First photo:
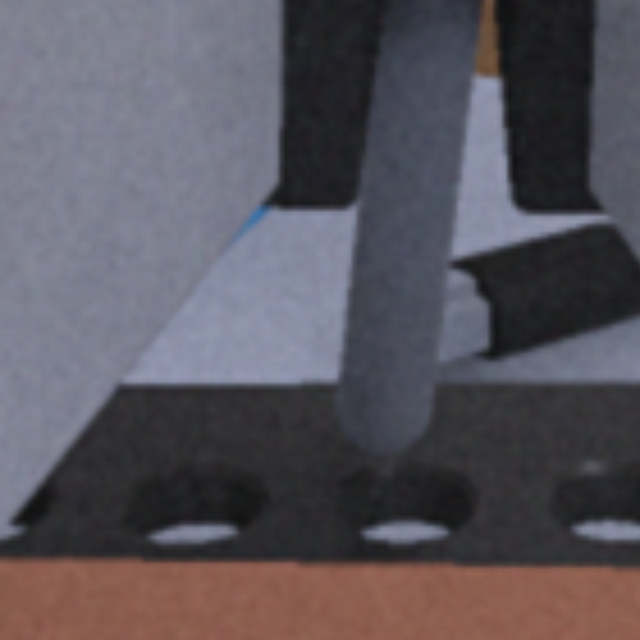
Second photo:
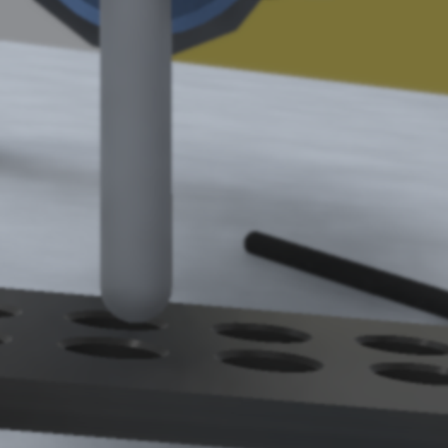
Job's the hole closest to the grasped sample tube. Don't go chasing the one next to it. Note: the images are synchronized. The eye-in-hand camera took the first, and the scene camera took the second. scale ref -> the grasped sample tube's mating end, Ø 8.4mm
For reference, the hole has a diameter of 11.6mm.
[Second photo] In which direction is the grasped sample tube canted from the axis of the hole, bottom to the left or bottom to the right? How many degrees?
Right, 6°

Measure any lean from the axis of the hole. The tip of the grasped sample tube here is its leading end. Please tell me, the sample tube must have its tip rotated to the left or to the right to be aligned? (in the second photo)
To the left.

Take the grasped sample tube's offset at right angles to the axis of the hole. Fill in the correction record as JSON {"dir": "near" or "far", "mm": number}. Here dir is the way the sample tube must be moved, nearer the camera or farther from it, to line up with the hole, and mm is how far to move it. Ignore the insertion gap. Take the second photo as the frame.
{"dir": "far", "mm": 3}

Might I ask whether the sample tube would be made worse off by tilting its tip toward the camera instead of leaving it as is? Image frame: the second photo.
Yes

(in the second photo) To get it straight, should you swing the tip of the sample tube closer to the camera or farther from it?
farther

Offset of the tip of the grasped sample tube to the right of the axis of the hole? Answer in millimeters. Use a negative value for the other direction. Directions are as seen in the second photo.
2

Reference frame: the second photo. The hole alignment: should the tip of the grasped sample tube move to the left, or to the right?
Left
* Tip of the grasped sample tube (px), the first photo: (379,443)
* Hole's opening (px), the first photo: (405,499)
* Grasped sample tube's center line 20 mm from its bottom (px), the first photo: (402,244)
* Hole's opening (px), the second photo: (113,347)
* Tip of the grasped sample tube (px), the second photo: (136,322)
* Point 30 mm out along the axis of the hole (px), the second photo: (139,91)
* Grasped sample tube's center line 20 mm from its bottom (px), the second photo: (136,148)
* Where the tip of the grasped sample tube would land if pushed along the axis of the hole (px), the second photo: (133,353)
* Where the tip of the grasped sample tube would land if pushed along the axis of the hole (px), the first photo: (379,483)

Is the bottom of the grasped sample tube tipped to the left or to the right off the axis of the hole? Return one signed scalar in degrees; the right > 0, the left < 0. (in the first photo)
-6
